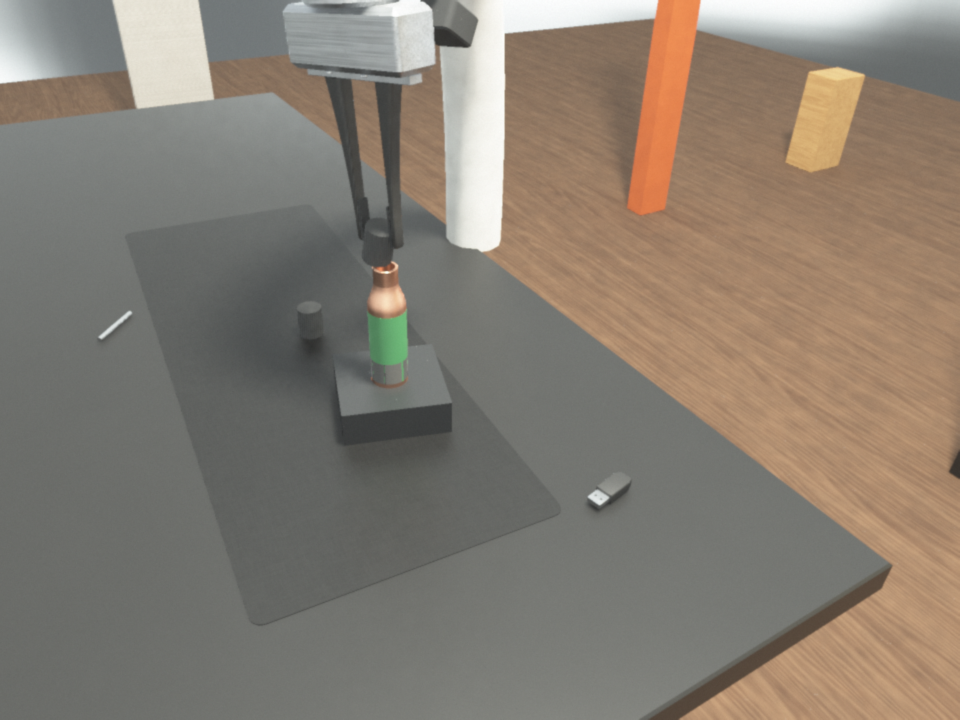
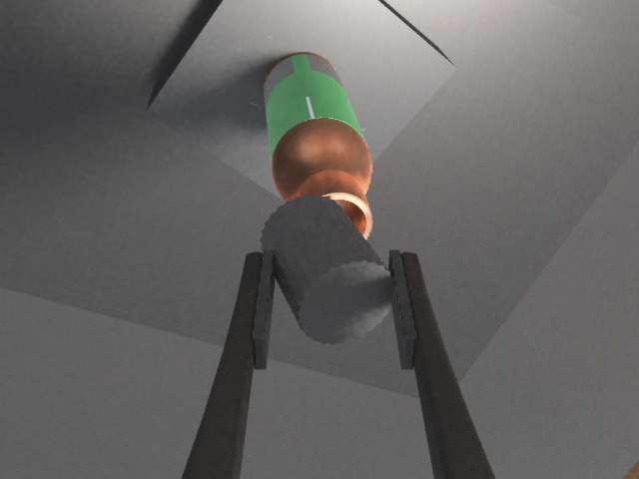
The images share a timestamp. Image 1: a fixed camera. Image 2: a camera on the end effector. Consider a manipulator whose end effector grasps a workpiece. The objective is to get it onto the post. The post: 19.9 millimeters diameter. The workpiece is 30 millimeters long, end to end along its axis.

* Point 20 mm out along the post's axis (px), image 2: (347, 268)
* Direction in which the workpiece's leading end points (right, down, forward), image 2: [-0.35, -0.54, 0.77]
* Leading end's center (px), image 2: (304, 234)
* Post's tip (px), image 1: (385, 266)
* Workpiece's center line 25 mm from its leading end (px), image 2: (340, 291)
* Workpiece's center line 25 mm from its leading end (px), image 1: (380, 232)
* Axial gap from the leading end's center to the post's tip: 4.4 mm
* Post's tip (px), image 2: (336, 225)
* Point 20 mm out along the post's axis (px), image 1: (384, 243)
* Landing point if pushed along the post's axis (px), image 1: (377, 262)
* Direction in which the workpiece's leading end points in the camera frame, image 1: [-0.20, 0.69, 0.70]
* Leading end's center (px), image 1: (376, 257)

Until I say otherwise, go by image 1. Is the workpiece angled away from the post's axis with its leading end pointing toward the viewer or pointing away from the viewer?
Away

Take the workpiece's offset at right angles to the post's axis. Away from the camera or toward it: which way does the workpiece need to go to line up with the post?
toward

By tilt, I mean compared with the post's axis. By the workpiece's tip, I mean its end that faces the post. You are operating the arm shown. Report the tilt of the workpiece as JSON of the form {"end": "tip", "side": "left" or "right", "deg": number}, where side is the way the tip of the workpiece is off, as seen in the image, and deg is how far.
{"end": "tip", "side": "left", "deg": 8}

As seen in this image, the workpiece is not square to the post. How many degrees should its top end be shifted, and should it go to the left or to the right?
8 degrees, to the left
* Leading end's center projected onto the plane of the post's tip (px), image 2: (302, 225)
